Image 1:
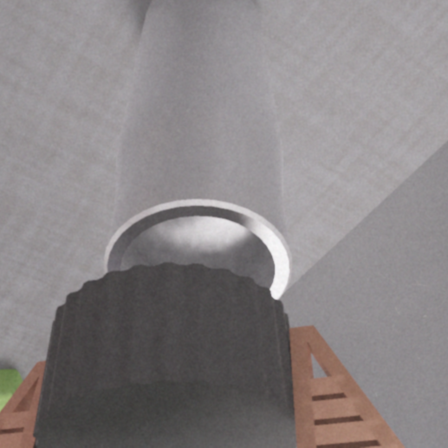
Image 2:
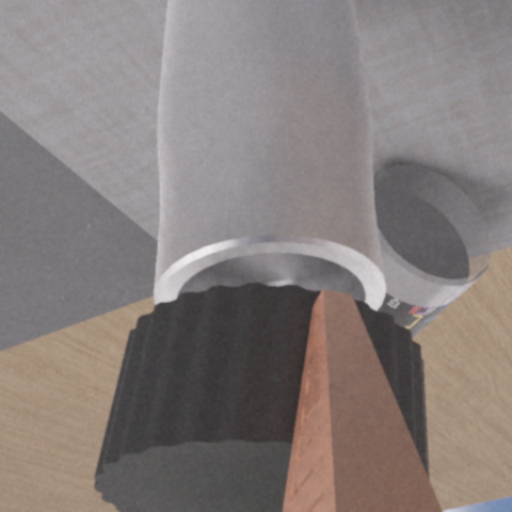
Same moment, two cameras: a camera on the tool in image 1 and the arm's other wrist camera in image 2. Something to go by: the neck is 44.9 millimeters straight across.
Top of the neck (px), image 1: [198, 274]
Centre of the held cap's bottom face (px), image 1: [172, 333]
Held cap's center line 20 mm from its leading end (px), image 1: [171, 422]
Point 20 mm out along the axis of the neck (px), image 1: [197, 343]
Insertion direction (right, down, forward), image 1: [-0.02, -0.65, 0.76]
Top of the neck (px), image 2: [272, 304]
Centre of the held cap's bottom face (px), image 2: [277, 362]
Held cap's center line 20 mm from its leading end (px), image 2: [266, 477]
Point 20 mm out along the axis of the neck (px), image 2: [275, 402]
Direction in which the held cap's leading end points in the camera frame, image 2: [0.02, -0.79, 0.61]
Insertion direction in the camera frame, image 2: [-0.10, -0.81, 0.58]
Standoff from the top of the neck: 1.5 cm
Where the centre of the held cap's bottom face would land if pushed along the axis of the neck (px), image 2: [274, 288]
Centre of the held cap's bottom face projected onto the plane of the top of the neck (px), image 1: [175, 282]
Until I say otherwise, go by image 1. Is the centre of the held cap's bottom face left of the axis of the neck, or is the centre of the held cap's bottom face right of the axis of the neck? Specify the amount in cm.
Left, 0.5 cm
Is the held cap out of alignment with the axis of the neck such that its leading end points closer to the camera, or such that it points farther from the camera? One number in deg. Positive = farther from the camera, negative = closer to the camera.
-7
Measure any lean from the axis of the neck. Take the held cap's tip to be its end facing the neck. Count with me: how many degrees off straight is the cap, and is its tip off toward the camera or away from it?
7 degrees, toward the camera.
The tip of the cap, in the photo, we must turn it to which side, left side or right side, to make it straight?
right
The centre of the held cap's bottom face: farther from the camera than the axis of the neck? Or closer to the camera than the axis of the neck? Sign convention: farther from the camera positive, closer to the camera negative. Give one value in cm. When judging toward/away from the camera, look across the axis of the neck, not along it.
0.3
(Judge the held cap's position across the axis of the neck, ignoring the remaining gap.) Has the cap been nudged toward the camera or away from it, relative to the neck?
Away from it
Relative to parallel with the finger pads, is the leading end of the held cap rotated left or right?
Left
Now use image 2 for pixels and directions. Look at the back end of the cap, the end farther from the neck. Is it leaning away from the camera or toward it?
Toward it
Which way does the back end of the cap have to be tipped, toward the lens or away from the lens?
Away from the lens
